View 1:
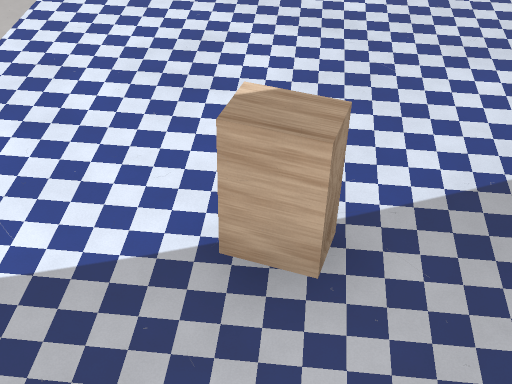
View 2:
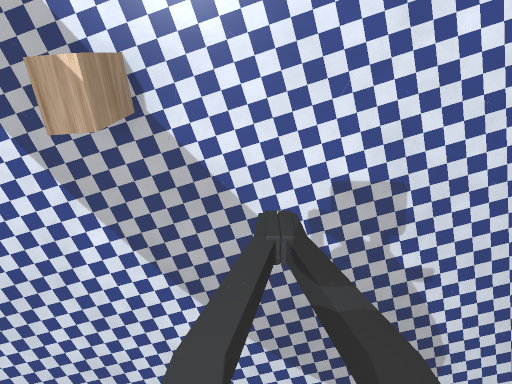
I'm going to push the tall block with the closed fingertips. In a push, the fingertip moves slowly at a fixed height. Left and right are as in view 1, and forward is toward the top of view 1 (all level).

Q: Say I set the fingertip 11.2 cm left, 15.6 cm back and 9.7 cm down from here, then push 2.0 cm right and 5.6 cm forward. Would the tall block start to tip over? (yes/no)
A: yes
